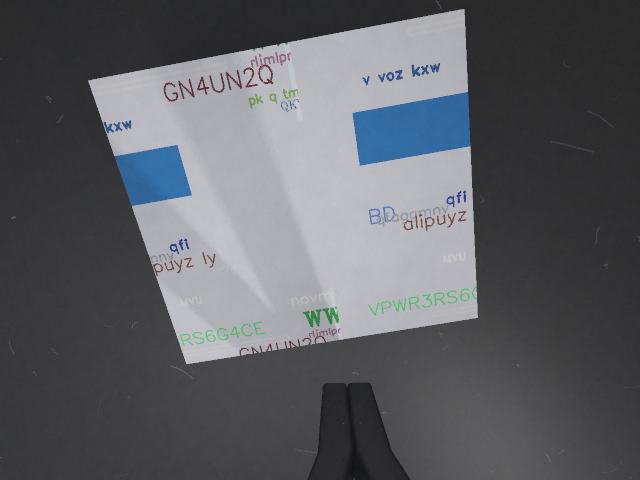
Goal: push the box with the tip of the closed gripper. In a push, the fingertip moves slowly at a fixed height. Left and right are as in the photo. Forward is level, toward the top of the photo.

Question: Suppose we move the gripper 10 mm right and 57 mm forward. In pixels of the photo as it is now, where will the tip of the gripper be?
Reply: (388, 231)

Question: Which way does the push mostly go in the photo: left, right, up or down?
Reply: up

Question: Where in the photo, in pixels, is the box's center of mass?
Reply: (306, 192)

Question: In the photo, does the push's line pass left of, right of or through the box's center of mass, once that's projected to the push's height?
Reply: Right of it

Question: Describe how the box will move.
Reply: It slides, and turns counterclockwise by about 20° (seen from above).
